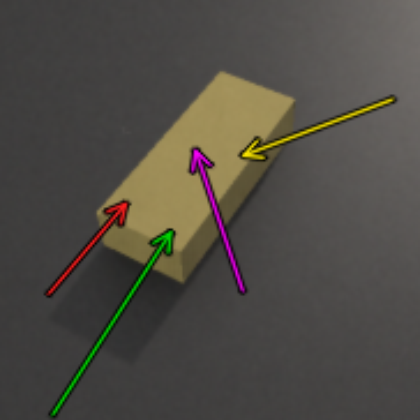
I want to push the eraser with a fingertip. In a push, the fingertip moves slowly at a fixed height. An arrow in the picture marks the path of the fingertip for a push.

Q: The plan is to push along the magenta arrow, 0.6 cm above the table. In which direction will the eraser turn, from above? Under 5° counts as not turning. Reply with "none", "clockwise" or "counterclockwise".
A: clockwise
